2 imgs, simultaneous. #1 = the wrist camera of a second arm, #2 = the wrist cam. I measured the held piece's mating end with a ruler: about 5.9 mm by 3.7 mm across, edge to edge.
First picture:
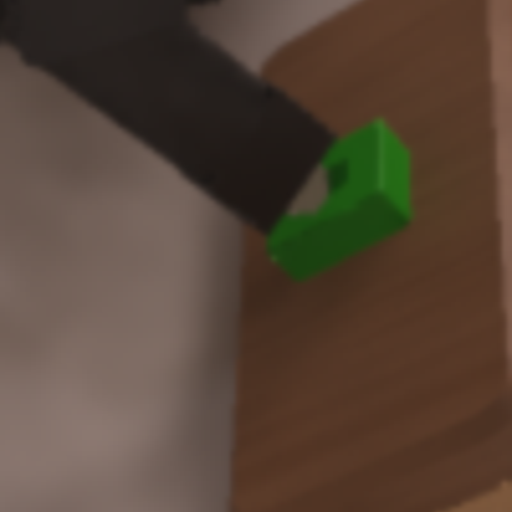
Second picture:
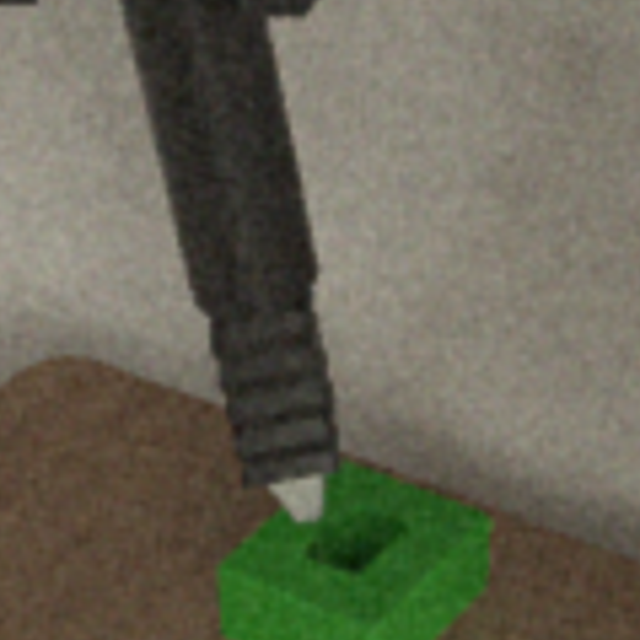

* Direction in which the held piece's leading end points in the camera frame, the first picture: [0.68, 0.34, 0.65]
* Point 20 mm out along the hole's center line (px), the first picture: (212, 62)
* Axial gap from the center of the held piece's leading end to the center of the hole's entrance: 0.9 mm

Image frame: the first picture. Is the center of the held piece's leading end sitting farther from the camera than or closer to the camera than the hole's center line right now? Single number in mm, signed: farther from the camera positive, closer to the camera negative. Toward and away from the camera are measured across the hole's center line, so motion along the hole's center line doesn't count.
-3.4

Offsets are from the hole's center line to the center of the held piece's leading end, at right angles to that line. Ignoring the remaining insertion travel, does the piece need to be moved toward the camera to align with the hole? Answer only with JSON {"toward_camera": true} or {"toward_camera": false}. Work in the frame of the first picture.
{"toward_camera": false}
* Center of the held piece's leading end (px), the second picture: (307, 510)
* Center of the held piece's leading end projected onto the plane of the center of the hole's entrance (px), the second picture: (307, 521)
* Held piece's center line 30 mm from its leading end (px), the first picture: (142, 64)

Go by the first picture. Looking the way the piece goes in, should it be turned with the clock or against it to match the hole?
With it

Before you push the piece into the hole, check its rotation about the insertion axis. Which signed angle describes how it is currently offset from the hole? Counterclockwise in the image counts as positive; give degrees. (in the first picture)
+37°
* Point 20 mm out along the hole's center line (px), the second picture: (355, 270)
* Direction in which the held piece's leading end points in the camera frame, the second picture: [0.23, 0.80, 0.56]
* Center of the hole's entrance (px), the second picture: (355, 539)
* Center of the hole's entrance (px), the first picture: (322, 184)
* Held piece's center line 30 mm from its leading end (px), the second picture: (205, 63)
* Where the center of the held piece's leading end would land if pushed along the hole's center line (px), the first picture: (323, 206)
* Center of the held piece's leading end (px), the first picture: (318, 200)

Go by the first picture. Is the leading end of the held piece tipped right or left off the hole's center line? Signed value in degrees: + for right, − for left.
7

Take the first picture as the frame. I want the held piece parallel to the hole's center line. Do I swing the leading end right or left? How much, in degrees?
Left, 7°

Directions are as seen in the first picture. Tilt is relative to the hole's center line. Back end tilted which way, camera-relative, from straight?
Toward the camera.

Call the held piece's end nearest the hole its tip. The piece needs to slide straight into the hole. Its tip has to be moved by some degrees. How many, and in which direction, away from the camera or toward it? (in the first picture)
12 degrees, toward the camera.

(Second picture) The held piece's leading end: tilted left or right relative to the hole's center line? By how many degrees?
Right, 10°

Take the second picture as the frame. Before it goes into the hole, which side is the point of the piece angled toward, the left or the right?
It's angled toward the right.

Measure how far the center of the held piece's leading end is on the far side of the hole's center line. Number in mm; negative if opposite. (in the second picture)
1.9

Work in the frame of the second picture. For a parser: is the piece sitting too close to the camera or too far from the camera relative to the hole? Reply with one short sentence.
It is too far from the camera.
